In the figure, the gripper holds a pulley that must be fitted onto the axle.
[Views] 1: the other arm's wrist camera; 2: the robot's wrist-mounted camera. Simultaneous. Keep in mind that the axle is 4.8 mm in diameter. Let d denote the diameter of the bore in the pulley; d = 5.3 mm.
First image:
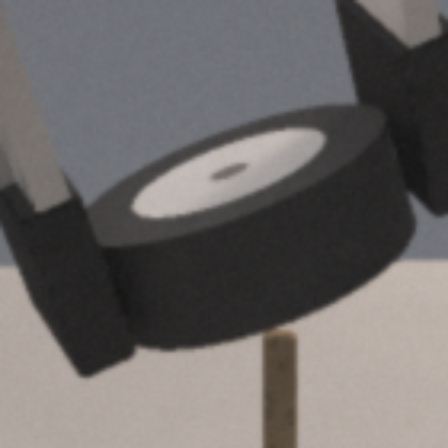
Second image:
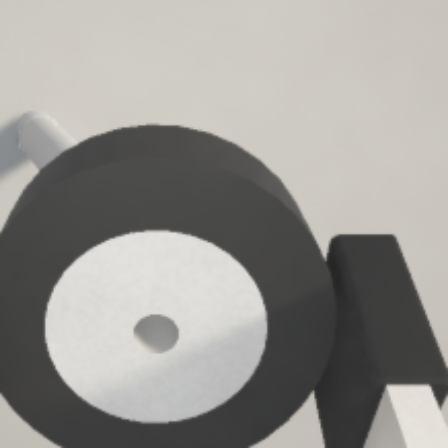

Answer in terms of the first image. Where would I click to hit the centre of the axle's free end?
[279, 332]

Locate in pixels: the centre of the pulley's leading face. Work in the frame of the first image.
[266, 278]

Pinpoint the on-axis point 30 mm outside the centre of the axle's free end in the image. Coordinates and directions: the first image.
[279, 90]

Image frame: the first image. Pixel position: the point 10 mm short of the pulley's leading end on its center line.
[240, 205]

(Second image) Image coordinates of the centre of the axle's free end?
[151, 254]

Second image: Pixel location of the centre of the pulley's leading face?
[155, 279]

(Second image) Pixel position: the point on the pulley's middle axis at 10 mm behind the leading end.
[155, 315]

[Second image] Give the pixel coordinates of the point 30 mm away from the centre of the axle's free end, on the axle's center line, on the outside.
[248, 356]

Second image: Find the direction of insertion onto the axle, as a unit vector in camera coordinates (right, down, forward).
[-0.35, -0.45, 0.82]

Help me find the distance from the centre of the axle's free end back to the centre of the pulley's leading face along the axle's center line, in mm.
7

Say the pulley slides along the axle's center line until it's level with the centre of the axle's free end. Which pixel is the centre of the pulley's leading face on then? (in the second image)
[138, 259]

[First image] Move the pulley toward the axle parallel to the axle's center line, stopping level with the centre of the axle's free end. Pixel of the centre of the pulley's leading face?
[266, 333]

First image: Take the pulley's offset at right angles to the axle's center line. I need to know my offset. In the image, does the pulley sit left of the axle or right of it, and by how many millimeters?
Left of it, 2 mm

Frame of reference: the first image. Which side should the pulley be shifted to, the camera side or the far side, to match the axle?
The far side, 1 mm.

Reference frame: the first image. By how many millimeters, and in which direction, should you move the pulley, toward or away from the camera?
1 mm away from the camera

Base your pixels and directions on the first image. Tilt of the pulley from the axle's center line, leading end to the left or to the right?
right

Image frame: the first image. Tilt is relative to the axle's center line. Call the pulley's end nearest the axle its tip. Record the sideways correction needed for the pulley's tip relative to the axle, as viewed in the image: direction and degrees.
Left, 19°

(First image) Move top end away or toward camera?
away

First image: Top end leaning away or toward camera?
toward
